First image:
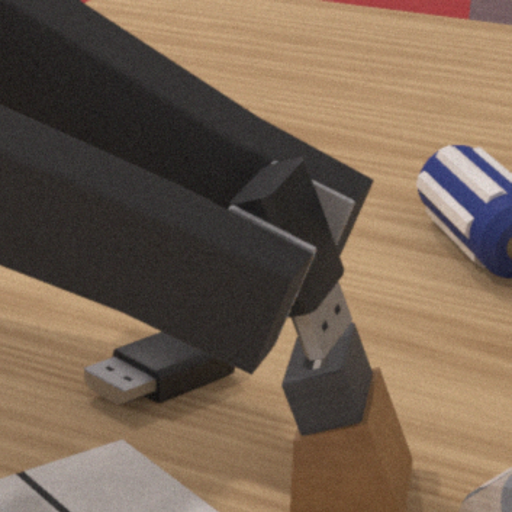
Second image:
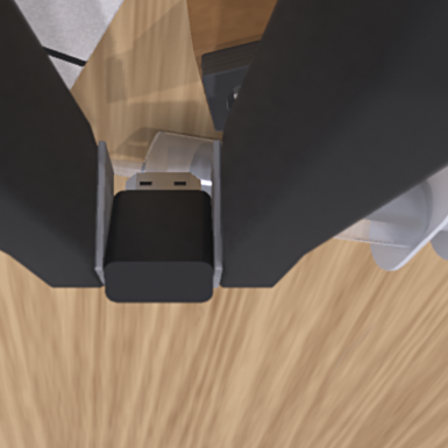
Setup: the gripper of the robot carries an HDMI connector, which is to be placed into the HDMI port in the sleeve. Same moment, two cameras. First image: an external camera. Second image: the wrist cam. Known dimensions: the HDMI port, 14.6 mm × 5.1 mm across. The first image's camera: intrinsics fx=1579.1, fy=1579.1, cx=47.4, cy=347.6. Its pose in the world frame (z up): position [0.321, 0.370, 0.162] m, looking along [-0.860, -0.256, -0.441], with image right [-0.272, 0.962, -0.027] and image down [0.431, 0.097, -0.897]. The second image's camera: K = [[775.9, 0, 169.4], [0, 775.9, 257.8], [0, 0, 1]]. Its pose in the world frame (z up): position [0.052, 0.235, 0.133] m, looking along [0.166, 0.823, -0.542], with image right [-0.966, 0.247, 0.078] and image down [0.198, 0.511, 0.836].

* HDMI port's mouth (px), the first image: [318, 352]
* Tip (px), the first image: [327, 341]
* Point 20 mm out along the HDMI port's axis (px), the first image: [282, 257]
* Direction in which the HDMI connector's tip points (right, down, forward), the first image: [0.38, 0.87, 0.32]
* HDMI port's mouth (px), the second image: [264, 92]
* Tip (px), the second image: [163, 182]
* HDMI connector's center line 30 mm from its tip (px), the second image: [158, 280]
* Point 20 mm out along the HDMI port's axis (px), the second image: [273, 142]
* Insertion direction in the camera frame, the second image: [0.02, -0.59, 0.81]
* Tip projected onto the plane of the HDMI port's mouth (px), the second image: [165, 155]
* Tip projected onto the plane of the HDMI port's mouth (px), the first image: [347, 394]
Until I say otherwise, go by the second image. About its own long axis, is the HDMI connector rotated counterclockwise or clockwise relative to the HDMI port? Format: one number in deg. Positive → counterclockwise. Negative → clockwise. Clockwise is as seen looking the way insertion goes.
-14
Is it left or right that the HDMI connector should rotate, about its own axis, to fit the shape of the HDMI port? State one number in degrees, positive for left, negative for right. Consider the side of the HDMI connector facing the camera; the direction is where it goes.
14
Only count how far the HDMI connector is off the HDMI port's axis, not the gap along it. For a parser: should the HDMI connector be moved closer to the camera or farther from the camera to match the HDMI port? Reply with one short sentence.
It should be moved closer to the camera.
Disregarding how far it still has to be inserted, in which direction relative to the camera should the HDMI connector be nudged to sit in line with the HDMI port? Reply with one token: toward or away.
toward
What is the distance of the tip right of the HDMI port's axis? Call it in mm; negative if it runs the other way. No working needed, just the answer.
-20
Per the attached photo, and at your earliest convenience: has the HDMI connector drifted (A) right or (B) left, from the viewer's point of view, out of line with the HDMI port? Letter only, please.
B
